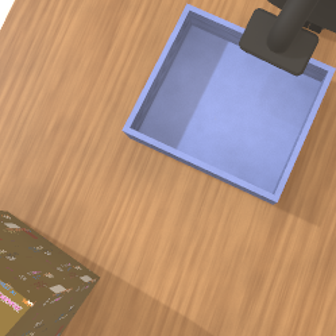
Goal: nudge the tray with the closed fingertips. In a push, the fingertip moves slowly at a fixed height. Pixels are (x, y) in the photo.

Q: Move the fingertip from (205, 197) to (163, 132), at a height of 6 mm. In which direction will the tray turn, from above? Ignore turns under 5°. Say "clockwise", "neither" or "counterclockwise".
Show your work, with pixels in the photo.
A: In the photo, it goes mostly up.
The center of mass is at (230, 106).
The push's line passes left of the center of mass.
Pushing up, left of the center of mass, turns it clockwise.
Answer: clockwise
